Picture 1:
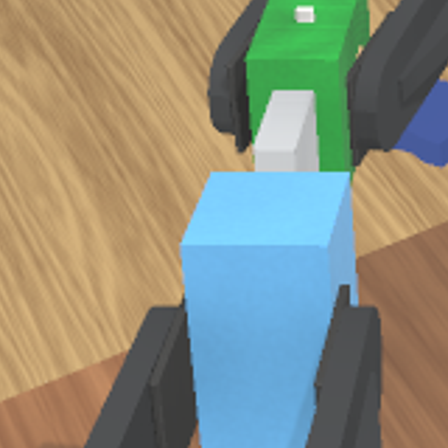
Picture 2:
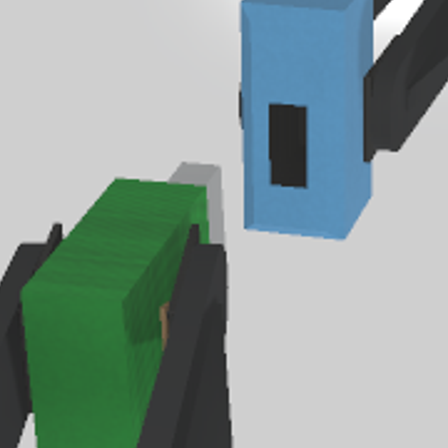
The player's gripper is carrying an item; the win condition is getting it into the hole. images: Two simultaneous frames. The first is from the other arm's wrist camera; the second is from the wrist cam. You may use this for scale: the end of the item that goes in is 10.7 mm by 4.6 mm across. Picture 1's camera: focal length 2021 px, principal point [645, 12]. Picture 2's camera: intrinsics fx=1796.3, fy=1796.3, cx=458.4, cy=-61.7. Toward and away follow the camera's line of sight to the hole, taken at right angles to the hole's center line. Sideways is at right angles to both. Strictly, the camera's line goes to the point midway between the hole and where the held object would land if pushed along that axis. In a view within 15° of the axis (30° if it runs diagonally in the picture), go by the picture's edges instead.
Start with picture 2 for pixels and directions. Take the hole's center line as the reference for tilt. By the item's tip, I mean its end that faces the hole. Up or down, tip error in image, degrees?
Up 3°
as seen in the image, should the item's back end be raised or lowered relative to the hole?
it should be raised.
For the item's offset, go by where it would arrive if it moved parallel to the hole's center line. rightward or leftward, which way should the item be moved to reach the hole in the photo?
rightward
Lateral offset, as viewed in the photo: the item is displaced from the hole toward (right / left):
Left
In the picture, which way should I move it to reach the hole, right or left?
right
